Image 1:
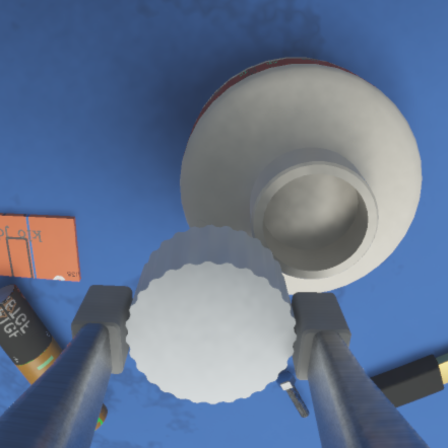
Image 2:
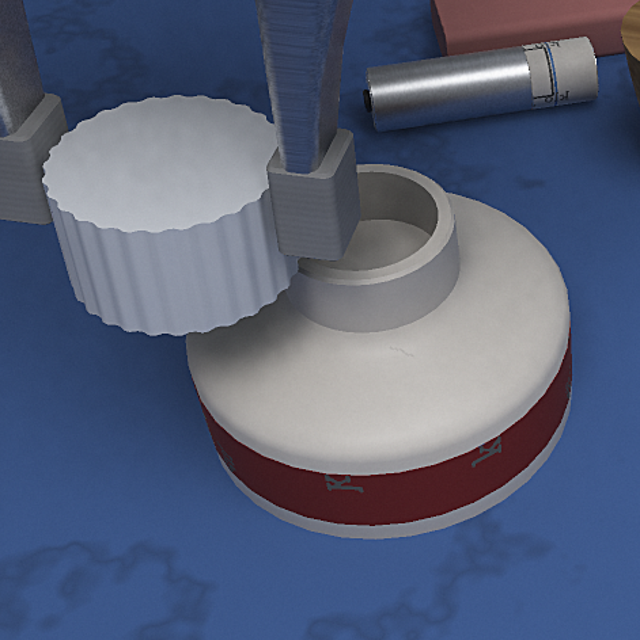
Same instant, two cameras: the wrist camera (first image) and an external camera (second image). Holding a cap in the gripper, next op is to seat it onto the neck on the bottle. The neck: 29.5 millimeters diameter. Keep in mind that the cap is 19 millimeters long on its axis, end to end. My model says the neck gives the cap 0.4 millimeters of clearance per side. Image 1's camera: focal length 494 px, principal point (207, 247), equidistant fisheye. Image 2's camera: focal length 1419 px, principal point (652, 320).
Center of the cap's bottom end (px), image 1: (212, 293)
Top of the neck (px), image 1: (316, 224)
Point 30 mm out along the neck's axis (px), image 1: (339, 298)
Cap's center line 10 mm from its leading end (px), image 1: (211, 315)
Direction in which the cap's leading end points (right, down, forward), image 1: [0.03, -0.39, 0.92]
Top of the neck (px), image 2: (363, 219)
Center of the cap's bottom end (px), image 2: (187, 261)
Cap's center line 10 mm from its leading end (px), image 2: (177, 209)
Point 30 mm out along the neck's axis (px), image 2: (338, 69)
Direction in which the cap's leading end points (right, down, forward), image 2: [-0.06, 0.74, 0.67]
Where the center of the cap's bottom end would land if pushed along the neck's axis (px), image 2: (193, 278)
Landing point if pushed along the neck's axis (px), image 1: (213, 285)
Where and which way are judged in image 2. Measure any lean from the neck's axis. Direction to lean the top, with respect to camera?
Toward the camera.
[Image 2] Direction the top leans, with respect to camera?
Away from the camera.
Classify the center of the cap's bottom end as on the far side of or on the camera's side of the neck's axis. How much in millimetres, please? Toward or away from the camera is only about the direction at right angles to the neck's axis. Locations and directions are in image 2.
5 mm to the camera's side
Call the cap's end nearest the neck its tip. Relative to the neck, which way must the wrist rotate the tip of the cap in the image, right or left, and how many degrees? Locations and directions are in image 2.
Right, 4 degrees
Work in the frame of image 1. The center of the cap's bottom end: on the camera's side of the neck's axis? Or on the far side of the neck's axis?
Far side
